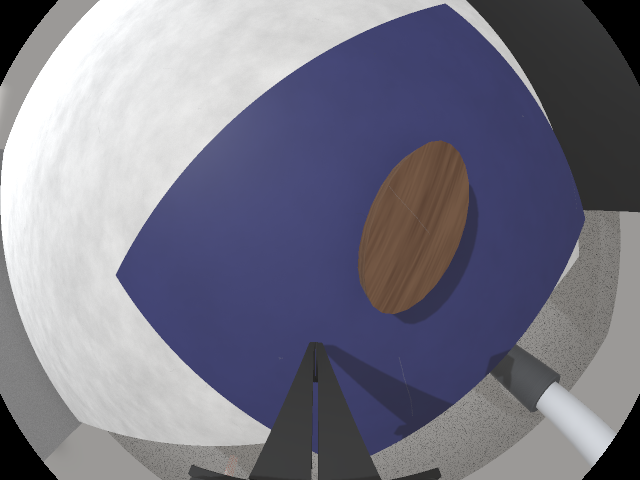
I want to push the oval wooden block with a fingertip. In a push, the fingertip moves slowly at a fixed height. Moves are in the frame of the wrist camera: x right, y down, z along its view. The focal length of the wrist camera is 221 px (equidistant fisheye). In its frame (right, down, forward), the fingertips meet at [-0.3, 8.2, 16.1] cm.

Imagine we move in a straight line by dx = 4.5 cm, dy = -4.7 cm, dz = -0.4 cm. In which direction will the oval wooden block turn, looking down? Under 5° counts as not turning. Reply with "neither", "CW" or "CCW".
neither

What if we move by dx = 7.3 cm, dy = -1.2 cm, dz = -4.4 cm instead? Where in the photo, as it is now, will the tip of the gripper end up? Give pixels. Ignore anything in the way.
[429, 348]

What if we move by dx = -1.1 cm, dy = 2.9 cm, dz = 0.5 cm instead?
[302, 369]
